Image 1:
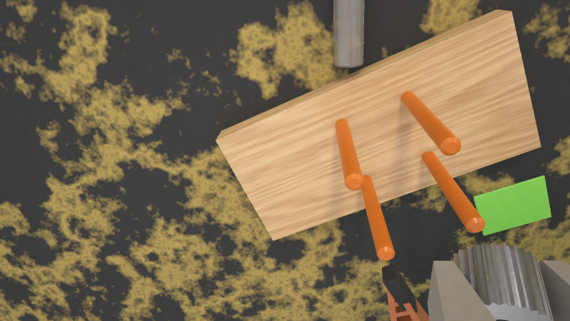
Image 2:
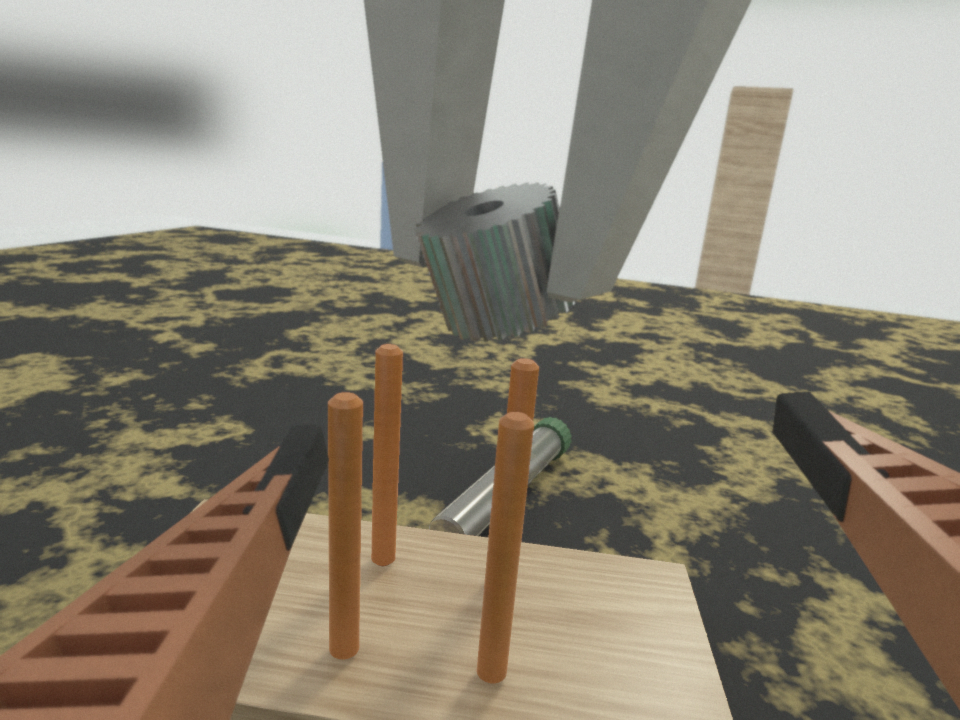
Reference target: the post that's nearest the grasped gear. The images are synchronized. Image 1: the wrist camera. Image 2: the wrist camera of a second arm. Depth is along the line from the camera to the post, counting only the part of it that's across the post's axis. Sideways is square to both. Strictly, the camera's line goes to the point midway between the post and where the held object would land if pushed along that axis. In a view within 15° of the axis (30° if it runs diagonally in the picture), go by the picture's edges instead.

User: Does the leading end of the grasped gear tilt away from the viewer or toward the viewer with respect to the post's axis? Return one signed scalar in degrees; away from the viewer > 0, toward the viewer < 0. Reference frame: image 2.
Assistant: 12
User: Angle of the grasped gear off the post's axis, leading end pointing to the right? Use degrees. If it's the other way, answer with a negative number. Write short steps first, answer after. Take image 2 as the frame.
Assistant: Leading end at (510, 306)
10 mm back along its center line: (497, 257)
If it were straight, that would be at (515, 253)
The difference has a component of 17.4 px to the left
At about 5.56 px/mm, that's 17.4 / 5.56 = 3.1 mm
Its rear end leans asin(3.1 / 10) = 18° that way, so its leading end points to the right
Answer: 18
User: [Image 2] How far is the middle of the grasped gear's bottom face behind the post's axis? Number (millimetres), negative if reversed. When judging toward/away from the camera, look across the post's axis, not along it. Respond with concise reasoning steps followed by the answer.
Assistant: Image 2: leading end at (510, 306), post at (517, 416)
Image 1: leading end at (492, 265), post at (477, 227)
Let g be the gap along the axis, d the offset away from image 2's camera, and s the offset to the right in image 2
s ≈ -3.2 mm
In image 2 it looks 20.1 mm out along the axis: 0.92 g + 0.4 d + 0.01 s = 20.1
In image 1 it looks 12.1 mm out along the axis: 0.65 g - 0.75 d + 0.15 s = 12.1
Solving: g = 21.2 mm, d = 1.6 mm
Answer: 1.6
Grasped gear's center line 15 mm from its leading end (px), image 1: (499, 311)
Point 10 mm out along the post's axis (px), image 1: (488, 244)
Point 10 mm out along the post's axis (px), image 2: (522, 367)
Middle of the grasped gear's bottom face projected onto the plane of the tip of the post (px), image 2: (501, 411)
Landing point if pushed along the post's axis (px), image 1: (467, 227)
